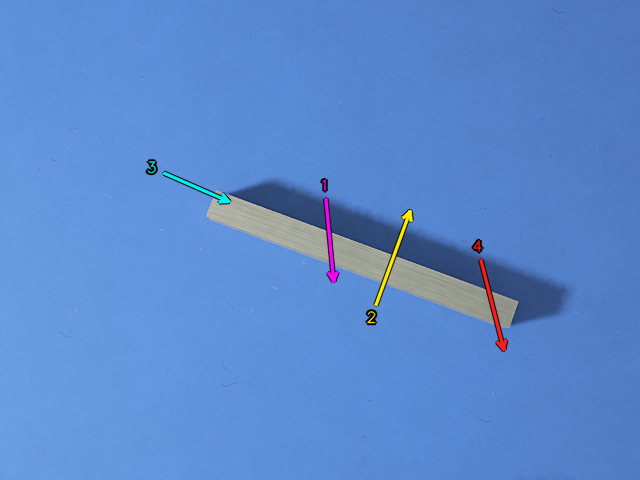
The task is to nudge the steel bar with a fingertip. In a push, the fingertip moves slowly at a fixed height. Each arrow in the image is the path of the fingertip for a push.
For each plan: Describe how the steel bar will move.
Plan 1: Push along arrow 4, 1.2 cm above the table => It slides, and turns clockwise by about 15° (seen from above).
